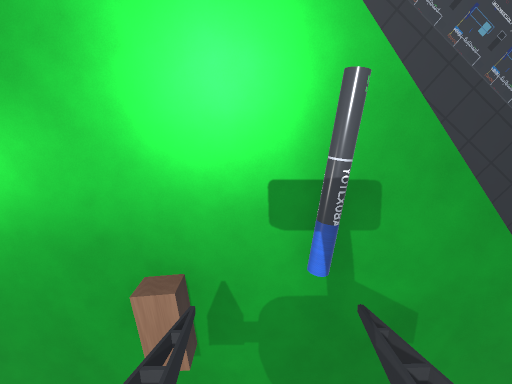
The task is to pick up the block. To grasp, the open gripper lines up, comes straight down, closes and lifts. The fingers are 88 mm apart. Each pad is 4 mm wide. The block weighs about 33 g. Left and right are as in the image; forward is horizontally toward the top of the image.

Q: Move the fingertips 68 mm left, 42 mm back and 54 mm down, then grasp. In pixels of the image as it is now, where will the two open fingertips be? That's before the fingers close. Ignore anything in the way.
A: (128, 307) and (239, 305)

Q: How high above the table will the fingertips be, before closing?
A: 8 mm

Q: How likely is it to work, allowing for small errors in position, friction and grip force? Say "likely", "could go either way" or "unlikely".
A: likely
